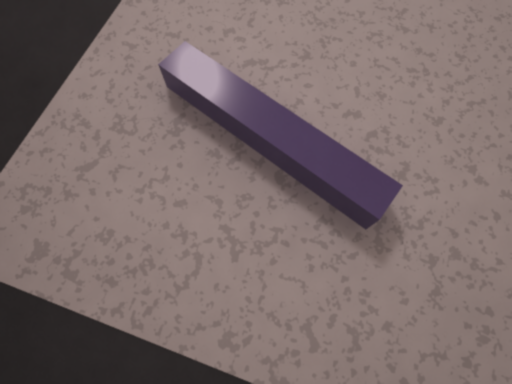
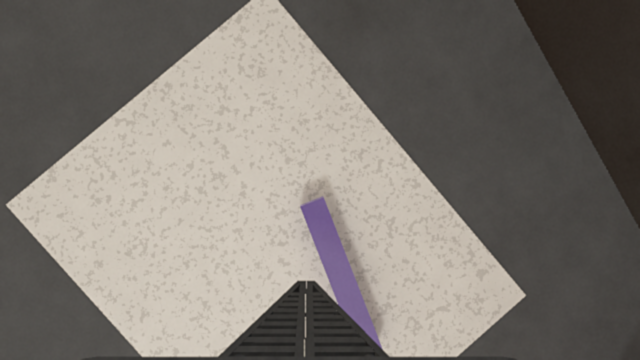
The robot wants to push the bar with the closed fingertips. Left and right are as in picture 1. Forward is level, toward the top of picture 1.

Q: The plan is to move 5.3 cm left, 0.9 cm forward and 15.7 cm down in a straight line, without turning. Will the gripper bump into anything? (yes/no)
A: yes
